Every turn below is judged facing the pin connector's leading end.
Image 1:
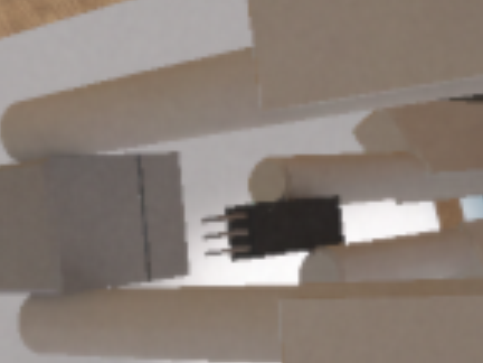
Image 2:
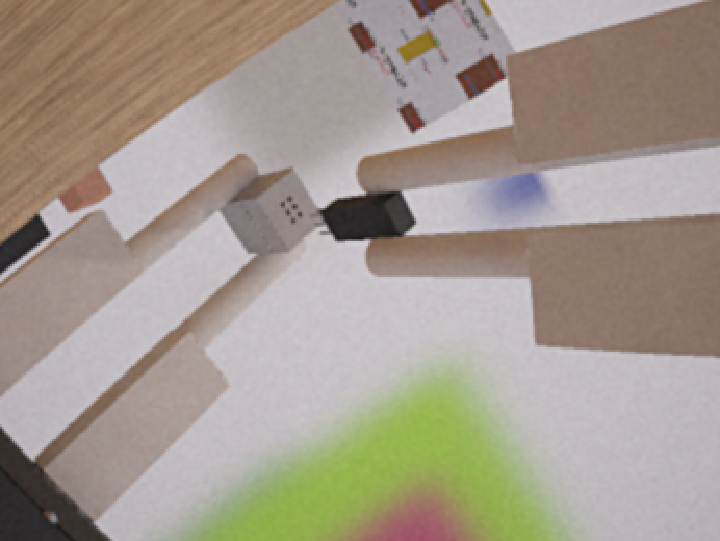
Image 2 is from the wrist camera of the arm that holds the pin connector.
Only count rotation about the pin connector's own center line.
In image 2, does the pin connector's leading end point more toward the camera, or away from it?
away
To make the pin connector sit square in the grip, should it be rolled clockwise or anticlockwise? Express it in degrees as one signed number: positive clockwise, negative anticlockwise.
-28
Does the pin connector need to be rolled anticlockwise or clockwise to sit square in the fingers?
anticlockwise
